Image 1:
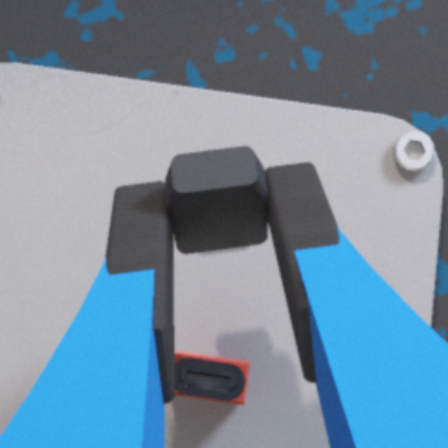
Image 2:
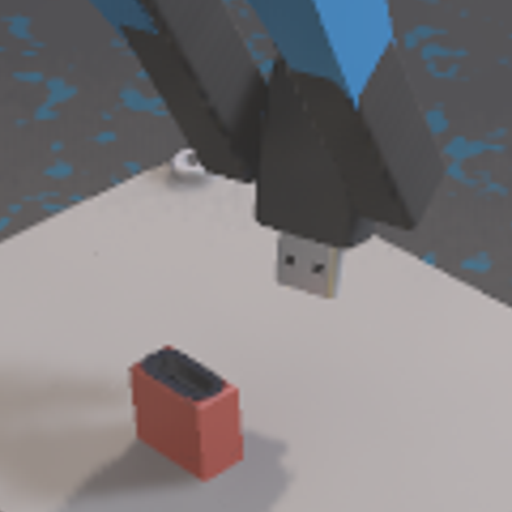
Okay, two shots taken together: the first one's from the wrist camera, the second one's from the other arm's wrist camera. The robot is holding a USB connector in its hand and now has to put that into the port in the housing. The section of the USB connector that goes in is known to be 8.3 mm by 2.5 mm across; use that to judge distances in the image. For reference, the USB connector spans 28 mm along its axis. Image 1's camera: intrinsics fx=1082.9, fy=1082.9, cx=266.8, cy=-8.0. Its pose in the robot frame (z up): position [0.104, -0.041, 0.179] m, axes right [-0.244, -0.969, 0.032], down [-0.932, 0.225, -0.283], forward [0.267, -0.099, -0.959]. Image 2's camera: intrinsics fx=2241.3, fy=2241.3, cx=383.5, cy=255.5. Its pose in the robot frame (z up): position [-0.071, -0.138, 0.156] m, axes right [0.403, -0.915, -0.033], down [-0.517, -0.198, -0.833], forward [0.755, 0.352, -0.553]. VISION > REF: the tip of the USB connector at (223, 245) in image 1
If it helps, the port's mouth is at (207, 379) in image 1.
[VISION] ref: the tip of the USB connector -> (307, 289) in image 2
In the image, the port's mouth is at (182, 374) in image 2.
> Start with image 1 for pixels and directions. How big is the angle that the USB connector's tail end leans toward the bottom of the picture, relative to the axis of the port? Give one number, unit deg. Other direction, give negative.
-16
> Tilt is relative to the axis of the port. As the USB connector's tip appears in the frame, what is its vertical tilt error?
Tip tilted down
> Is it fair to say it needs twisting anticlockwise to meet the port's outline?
No
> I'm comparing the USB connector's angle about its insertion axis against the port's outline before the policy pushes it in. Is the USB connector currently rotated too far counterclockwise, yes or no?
Yes.
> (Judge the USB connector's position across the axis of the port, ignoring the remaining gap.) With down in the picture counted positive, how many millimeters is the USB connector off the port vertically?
-19 mm
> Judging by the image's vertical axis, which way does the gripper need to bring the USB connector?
Down
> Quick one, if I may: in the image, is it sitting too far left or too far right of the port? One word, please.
right
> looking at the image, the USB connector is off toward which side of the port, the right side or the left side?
the right side
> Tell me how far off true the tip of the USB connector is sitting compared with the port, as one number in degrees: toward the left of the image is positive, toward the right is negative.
-2°
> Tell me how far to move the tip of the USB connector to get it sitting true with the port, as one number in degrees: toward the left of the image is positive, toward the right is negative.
2°
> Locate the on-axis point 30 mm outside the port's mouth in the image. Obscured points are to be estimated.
(202, 394)
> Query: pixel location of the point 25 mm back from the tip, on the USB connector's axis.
(215, 179)
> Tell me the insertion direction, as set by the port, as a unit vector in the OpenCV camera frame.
[-0.03, 0.28, 0.96]
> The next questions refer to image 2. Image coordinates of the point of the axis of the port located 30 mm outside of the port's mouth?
(158, 133)
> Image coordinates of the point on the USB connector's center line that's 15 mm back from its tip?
(320, 162)
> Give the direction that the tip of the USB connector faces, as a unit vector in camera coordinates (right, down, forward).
[-0.11, 0.94, 0.33]
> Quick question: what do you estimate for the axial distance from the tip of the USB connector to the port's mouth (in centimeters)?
0.1 cm
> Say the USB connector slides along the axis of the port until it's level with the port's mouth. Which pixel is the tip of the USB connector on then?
(307, 299)
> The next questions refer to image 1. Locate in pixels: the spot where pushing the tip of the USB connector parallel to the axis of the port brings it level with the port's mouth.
(223, 246)
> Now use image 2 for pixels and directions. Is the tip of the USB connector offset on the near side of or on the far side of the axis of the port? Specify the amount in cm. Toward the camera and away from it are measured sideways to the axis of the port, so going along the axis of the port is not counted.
Far side, 1.2 cm
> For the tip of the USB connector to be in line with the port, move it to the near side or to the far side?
Near side
